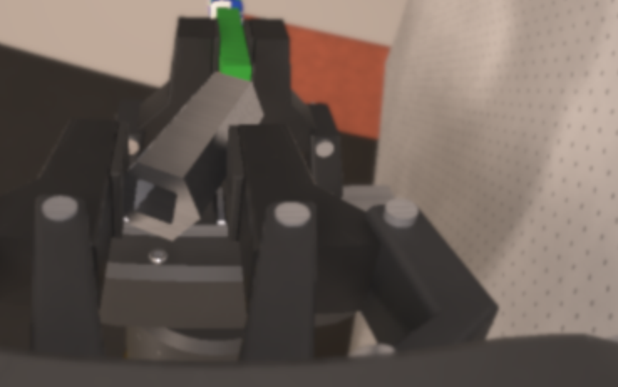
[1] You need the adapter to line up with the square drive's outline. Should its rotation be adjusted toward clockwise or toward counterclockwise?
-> It should be adjusted toward counterclockwise.
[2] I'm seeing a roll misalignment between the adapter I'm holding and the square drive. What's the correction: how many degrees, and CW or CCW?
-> 6° CCW
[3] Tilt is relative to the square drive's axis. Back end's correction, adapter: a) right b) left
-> a
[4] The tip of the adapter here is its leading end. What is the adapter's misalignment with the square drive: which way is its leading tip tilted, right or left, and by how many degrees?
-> Right, 21 degrees
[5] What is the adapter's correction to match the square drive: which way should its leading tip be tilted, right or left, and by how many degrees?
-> Left, 21 degrees
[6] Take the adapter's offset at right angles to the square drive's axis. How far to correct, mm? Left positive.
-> -2.3 mm
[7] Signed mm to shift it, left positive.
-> -2.3 mm
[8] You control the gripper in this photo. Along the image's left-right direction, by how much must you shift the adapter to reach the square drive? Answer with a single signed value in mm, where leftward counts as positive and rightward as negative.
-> -2.3 mm
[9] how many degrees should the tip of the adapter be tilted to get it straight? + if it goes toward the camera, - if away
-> +5°
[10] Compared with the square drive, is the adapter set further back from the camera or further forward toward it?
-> Further forward
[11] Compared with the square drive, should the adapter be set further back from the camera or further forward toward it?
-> Further back
